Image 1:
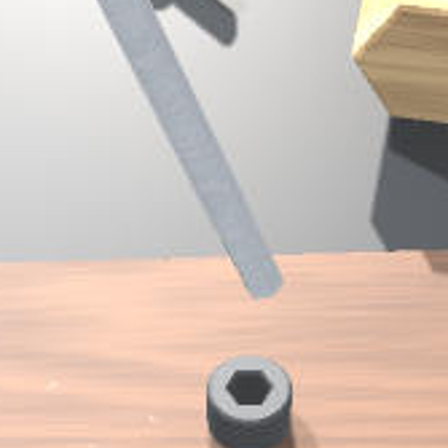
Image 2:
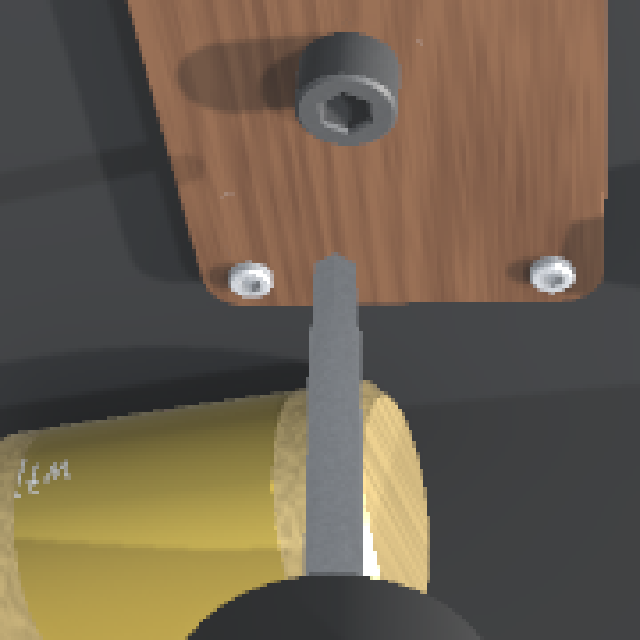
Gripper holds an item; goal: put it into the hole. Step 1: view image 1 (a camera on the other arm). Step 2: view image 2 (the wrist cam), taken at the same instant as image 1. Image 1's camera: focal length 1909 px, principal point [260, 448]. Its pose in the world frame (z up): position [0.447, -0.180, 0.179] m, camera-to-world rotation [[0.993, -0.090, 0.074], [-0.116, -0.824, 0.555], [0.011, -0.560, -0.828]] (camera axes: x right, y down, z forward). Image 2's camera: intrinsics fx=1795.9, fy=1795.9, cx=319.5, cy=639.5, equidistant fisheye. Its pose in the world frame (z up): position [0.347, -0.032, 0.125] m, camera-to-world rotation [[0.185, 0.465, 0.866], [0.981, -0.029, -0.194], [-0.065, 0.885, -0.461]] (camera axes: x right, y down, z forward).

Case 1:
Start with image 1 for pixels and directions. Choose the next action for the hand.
Tilt the item's back end 20 degrees to the right and 4 degrees toward the viewer, pivoting on its tip. Turn it 6 degrees anticlockwise, as seen from its back end. Shift the item 1.6 mm to the left. Then guide it straight in.
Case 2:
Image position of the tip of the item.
[266, 286]
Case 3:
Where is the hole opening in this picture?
[249, 387]
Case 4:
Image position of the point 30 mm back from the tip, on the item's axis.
[157, 68]
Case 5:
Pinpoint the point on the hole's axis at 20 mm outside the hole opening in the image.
[250, 270]
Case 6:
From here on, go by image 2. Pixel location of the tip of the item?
[334, 272]
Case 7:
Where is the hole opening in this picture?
[345, 113]
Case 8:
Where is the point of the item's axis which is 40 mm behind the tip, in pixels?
[334, 574]
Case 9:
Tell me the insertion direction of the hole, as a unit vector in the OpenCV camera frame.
[0.07, -0.89, 0.46]
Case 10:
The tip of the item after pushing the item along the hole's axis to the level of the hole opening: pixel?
[346, 125]
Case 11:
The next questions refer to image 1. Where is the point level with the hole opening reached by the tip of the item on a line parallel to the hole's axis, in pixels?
[263, 387]
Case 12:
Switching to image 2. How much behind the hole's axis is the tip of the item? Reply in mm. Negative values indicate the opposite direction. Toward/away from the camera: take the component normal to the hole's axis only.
1.5
